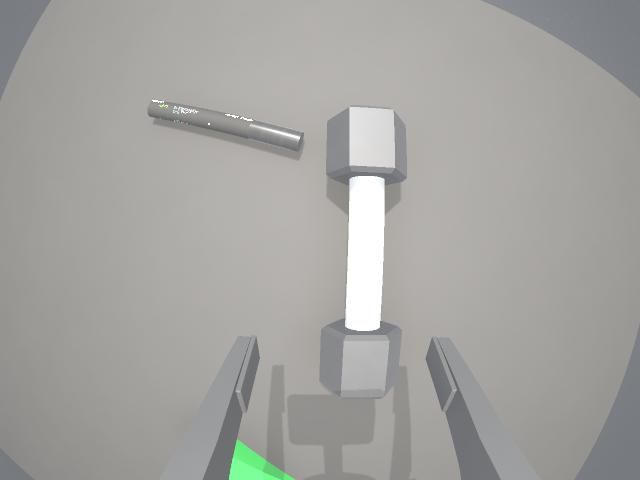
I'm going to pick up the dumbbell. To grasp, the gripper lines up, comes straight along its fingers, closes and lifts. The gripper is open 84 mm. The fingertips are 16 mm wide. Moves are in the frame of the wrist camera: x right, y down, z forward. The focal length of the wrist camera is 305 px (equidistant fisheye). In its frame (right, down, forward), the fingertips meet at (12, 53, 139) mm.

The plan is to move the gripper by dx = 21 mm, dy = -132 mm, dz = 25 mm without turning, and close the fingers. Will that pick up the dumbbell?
No.

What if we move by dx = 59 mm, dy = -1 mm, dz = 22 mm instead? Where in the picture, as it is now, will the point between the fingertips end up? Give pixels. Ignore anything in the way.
(441, 329)

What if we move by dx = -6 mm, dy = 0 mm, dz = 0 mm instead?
(332, 350)

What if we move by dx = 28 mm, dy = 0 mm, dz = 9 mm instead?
(397, 341)

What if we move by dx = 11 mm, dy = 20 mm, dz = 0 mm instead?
(365, 384)
